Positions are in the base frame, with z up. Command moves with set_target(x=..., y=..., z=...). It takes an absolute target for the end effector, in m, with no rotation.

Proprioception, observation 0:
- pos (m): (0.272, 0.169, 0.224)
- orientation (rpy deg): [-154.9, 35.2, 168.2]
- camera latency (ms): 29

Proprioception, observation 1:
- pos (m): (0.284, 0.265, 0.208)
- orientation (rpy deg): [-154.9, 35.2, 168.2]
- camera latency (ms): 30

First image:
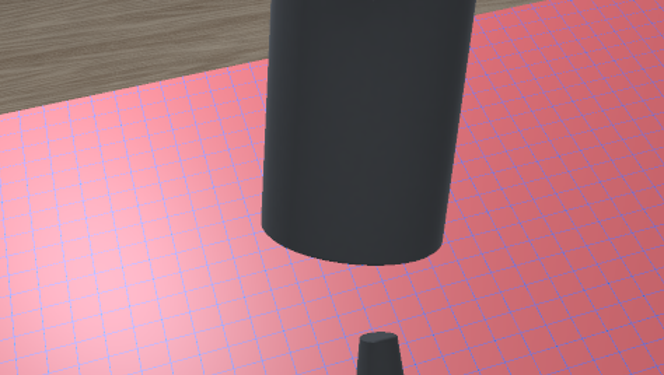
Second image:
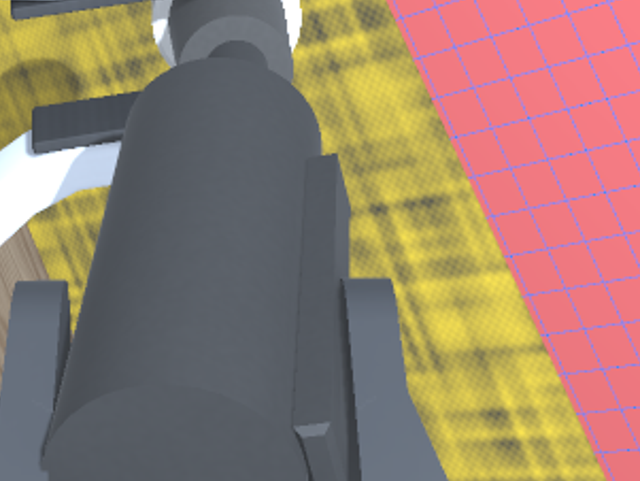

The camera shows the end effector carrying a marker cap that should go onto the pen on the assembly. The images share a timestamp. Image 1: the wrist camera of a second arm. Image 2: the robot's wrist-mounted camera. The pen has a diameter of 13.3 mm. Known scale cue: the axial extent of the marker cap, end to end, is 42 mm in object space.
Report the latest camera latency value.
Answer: 30 ms
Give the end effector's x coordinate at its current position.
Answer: 0.284 m
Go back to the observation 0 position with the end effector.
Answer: set_target(x=0.272, y=0.169, z=0.224)
